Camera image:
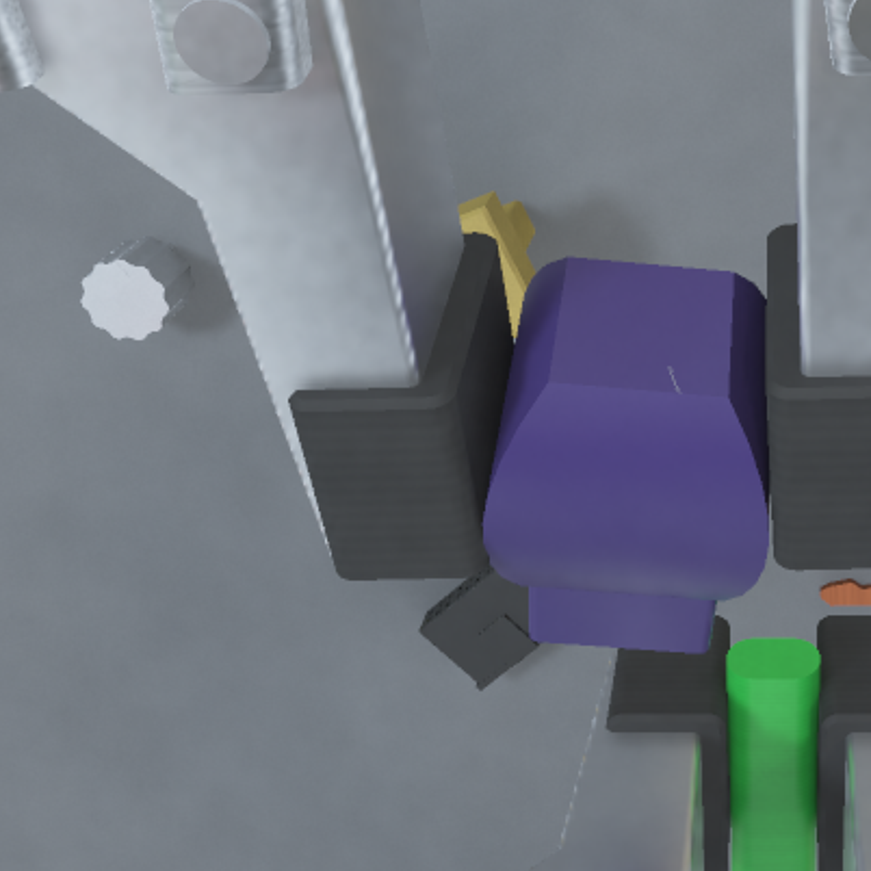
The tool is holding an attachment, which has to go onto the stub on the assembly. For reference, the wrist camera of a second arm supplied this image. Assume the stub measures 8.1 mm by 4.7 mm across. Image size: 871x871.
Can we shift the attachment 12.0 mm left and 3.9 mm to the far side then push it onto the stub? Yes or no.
No. That move goes the wrong way. Tilt the attachment's tail end 6° left and 13° to the far side, pivoting on its leading end. Shift the attachment 12.0 mm right and 3.9 mm to the far side. Then slide it straight on.
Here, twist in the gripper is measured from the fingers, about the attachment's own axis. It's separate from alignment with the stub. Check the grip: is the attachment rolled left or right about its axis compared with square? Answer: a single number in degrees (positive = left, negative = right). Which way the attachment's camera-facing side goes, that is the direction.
1
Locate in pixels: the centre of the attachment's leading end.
(624, 591)
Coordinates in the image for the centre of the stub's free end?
(773, 658)
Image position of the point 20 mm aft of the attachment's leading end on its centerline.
(637, 431)
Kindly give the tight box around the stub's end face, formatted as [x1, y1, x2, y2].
[727, 638, 819, 678]
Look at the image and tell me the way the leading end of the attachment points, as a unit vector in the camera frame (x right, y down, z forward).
[-0.12, 0.68, 0.72]
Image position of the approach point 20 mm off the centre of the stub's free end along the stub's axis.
(773, 478)
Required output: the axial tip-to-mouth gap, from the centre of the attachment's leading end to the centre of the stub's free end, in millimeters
12.4
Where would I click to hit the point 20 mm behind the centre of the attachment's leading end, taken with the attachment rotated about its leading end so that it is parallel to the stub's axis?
(608, 386)
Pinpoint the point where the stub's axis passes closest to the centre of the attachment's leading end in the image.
(773, 550)
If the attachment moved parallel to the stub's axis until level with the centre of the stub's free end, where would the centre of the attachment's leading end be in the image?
(632, 700)
